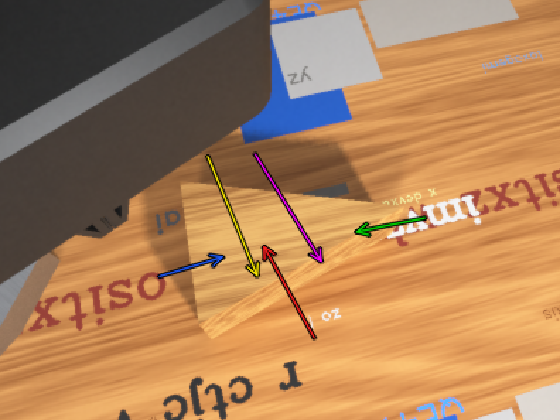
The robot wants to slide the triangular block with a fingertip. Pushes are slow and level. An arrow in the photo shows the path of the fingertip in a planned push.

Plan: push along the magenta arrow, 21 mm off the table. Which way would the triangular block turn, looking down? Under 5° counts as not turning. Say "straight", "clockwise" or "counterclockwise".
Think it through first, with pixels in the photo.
The push goes from (255, 154) to (321, 261).
In the photo, it goes mostly down.
The center of mass is at (264, 247).
The push's line passes right of the center of mass.
Pushing down, right of the center of mass, turns it clockwise.
Answer: clockwise
